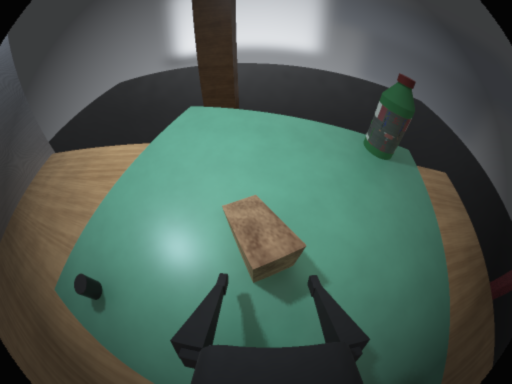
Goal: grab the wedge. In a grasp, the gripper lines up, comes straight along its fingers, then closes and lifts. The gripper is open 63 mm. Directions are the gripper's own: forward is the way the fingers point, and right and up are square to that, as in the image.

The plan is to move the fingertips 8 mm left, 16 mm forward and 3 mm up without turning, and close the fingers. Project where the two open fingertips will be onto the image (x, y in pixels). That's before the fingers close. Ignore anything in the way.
(221, 264) and (295, 266)

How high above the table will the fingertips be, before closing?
16 mm

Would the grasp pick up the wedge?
No.

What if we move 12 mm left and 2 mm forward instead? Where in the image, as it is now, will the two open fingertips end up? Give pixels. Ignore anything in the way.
(213, 275) and (292, 278)

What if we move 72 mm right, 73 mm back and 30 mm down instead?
(333, 376) and (407, 351)

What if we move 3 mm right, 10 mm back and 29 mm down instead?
(232, 311) and (308, 312)

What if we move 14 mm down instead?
(229, 291) and (305, 292)

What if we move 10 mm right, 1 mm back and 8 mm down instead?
(241, 288) and (318, 287)

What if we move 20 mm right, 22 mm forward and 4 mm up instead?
(254, 261) and (323, 260)
